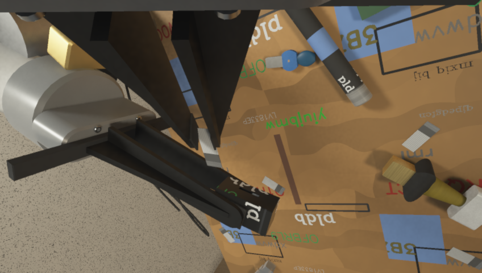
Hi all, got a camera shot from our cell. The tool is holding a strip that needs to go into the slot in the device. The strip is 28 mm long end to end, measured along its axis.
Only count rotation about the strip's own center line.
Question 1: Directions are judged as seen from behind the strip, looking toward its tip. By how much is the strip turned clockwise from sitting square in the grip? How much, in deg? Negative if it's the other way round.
29
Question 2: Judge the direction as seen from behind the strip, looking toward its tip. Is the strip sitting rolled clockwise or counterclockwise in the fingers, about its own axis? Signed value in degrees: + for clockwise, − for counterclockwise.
29
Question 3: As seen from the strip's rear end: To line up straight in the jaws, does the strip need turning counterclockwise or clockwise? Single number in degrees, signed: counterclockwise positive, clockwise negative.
29
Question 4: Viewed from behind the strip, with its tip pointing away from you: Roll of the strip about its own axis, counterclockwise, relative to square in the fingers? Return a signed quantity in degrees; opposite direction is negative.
-29
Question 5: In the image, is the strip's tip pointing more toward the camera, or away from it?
Away
